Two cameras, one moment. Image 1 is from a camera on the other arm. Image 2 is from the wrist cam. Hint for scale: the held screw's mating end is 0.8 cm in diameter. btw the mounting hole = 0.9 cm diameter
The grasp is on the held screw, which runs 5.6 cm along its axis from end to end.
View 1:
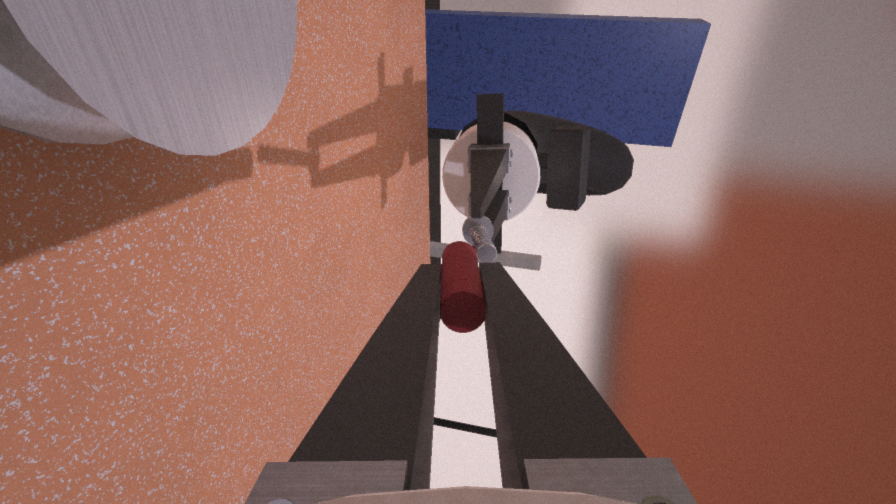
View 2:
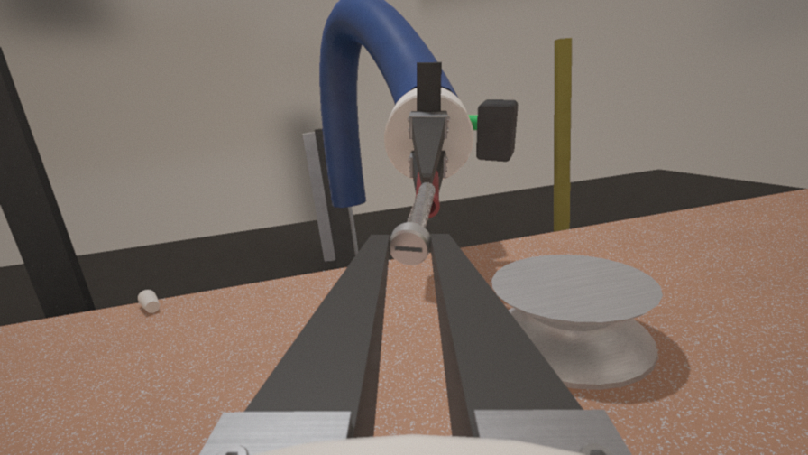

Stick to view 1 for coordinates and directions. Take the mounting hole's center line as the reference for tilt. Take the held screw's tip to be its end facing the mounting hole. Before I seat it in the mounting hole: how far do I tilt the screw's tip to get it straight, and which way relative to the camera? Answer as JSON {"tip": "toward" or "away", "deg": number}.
{"tip": "away", "deg": 6}
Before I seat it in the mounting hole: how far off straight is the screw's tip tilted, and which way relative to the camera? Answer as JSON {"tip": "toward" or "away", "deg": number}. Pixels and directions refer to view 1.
{"tip": "toward", "deg": 6}
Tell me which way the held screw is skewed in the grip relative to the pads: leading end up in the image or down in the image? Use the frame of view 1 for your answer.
Up
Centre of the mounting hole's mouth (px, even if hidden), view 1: (459, 257)
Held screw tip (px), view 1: (486, 253)
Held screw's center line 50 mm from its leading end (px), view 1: (477, 230)
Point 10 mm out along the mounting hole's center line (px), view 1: (458, 248)
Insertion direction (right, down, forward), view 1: [0.00, 0.33, -0.94]
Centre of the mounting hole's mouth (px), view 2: (427, 206)
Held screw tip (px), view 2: (427, 189)
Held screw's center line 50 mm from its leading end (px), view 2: (410, 241)
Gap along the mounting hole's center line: 2.7 mm
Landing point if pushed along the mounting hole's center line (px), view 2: (427, 187)
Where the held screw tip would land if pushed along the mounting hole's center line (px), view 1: (487, 256)
